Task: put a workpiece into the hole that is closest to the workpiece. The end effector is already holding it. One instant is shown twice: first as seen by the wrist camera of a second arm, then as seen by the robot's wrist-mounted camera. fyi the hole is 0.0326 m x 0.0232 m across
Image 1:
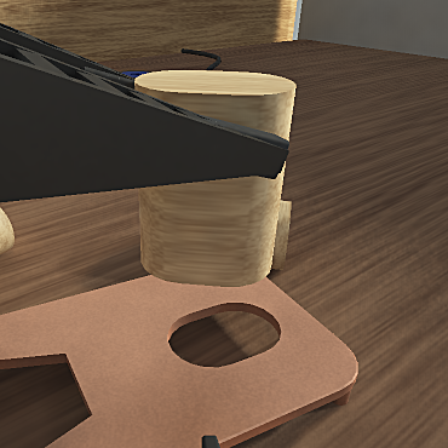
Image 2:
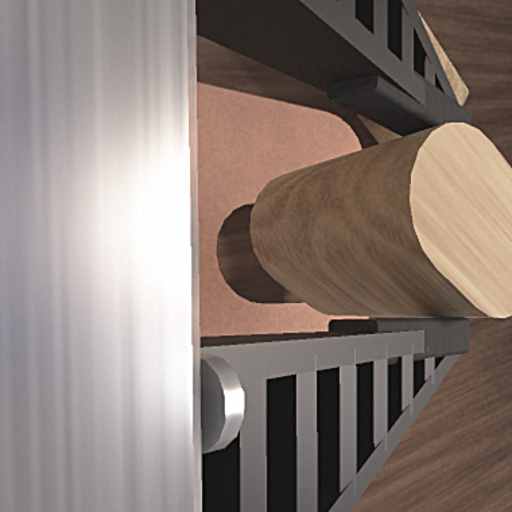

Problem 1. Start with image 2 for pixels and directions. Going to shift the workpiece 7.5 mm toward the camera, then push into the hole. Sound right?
No. That move goes the wrong way. Twist the workpiece 34° counterclockwise, as seen from its back end. Shift the workpiece 7.5 mm away from the camera. Then guide it straight in.

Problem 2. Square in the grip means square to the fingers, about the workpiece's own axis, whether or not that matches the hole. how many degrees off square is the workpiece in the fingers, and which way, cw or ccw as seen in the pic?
32° cw

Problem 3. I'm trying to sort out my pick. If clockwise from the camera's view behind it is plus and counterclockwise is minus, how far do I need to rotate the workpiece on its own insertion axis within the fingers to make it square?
-32°
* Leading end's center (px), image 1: (205, 259)
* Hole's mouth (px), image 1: (224, 331)
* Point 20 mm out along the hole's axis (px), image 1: (229, 271)
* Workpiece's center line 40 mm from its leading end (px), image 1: (214, 85)
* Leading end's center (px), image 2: (318, 246)
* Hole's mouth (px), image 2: (280, 254)
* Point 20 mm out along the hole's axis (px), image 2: (331, 247)
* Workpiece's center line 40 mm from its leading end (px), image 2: (480, 225)
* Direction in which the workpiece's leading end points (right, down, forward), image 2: [-0.66, -0.03, 0.75]
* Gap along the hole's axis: 26.0 mm
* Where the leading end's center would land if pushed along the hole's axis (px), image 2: (252, 256)
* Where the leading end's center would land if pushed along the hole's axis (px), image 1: (202, 341)
